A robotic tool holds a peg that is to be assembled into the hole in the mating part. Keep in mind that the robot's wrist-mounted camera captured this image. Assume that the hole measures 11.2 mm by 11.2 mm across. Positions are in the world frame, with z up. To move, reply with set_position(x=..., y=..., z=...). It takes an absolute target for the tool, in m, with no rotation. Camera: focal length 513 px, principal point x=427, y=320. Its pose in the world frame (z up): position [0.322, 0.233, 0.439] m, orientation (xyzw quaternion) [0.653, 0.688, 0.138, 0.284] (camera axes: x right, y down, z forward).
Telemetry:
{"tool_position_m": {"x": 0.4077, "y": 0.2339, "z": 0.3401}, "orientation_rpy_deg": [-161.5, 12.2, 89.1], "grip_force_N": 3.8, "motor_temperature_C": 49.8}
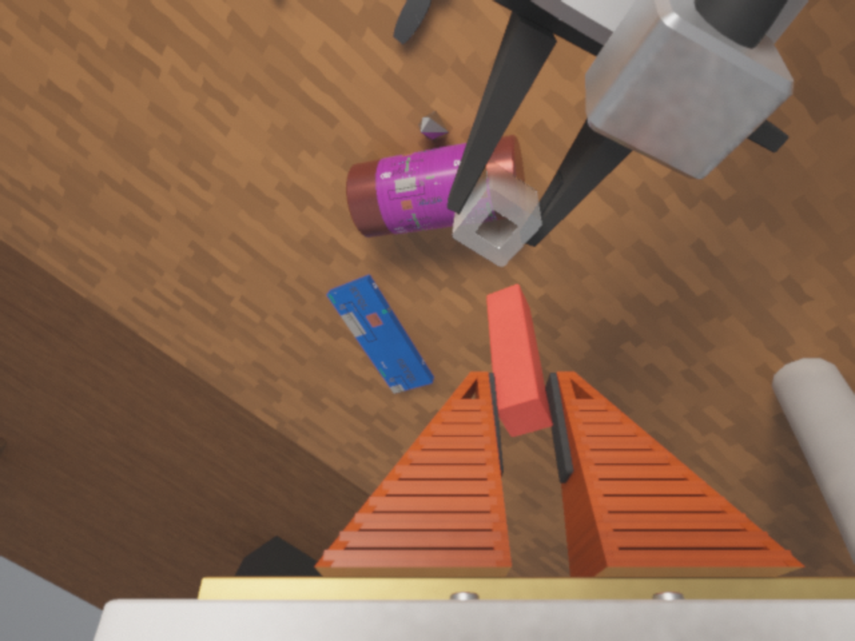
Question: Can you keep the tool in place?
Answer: set_position(x=0.4077, y=0.2339, z=0.3401)
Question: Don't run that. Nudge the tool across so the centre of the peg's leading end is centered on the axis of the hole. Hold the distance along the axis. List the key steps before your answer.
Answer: Now at {"x": 0.4077, "y": 0.2339, "z": 0.3401}
Move by {"x": -0.0055, "y": -0.0038, "z": 0.0009}
x: 0.4077 - 0.0055 = 0.4022
y: 0.2339 - 0.0038 = 0.2301
z: 0.3401 + 0.0009 = 0.3410
Answer: set_position(x=0.4022, y=0.2301, z=0.3410)
